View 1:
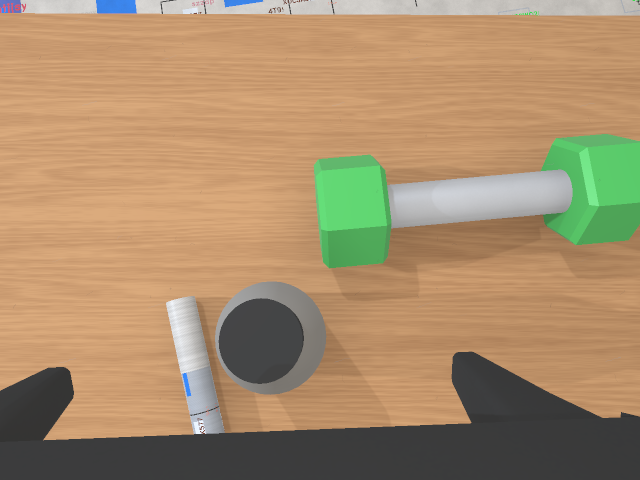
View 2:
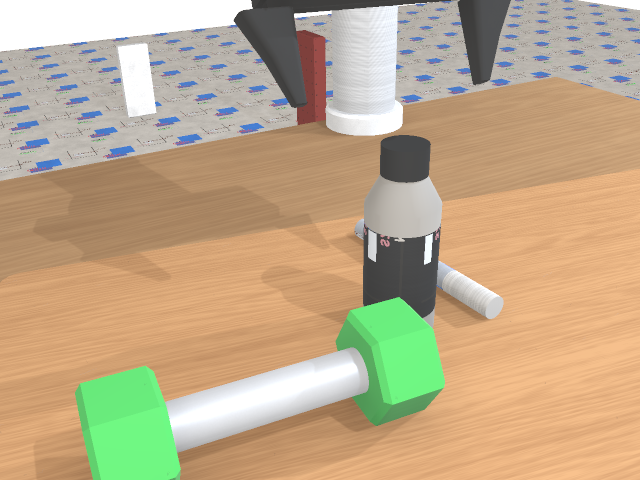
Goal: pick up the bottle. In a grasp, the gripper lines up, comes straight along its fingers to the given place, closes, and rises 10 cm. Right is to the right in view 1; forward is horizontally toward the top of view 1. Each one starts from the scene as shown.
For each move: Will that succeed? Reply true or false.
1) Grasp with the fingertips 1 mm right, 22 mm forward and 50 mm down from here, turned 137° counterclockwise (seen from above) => false
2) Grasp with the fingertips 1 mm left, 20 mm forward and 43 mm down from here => true
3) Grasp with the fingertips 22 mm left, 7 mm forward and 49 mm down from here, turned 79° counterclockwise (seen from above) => true
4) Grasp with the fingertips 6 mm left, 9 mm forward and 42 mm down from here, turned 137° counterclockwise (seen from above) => true
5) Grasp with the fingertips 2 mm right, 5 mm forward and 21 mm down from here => false
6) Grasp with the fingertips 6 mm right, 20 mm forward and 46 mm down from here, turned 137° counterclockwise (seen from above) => false
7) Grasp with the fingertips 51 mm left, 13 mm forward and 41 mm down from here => false
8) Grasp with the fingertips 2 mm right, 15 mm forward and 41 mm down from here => true
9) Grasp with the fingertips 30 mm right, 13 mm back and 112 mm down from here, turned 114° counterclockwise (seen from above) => false
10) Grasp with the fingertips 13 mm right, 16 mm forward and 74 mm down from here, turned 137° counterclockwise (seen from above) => false
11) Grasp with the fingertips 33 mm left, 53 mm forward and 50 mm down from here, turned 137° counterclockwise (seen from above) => false
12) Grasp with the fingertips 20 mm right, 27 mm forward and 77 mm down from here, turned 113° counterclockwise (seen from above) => false
